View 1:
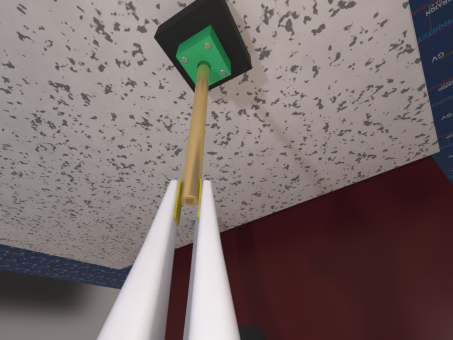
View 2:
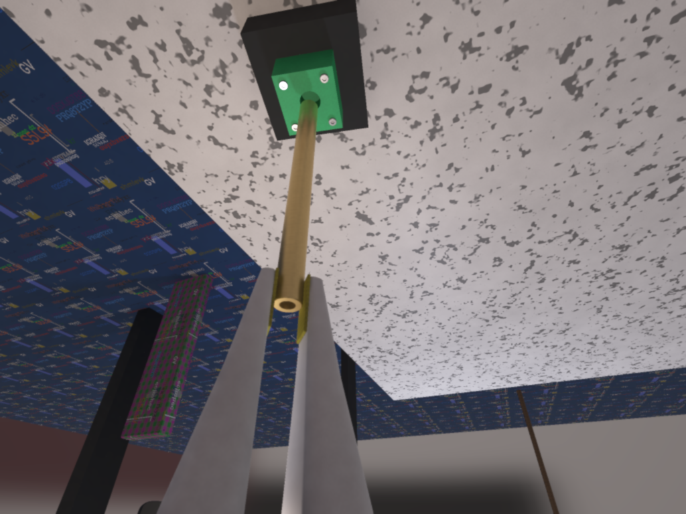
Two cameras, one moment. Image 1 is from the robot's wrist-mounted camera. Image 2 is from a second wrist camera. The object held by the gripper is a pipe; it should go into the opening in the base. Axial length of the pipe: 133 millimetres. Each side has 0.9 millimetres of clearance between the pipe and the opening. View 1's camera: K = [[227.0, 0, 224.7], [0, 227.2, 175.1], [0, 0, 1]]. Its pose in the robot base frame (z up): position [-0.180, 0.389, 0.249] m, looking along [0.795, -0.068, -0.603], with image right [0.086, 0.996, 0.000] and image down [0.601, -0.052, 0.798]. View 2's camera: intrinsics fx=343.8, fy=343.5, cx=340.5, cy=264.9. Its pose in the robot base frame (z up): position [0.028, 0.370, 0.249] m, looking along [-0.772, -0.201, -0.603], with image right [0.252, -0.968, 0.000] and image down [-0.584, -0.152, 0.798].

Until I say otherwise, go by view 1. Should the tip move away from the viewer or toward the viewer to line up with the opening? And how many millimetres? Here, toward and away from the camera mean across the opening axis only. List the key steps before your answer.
View 1: tip at (203, 70), opening at (204, 67)
View 2: tip at (309, 108), opening at (310, 101)
Let g be the gap along the axis, d the offset away from view 1's camera, and s the offset to the right in view 1
s ≈ 0.0 mm
In view 1 it looks 2.3 mm out along the axis: 0.47 g + 0.88 d = 2.3
In view 2 it looks 3.7 mm out along the axis: 0.47 g - 0.83 d - 0.3 s = 3.7
Solving: g = 6.4 mm, d = -0.8 mm
=> away, 0.8 mm
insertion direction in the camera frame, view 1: [0.00, -0.80, 0.60]
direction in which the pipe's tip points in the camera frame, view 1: [0.00, -0.80, 0.60]
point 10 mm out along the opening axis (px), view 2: (309, 110)
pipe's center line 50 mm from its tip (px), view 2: (303, 160)
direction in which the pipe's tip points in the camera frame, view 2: [0.00, -0.80, 0.61]
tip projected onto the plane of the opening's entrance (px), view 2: (309, 102)
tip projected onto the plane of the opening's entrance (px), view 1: (204, 66)
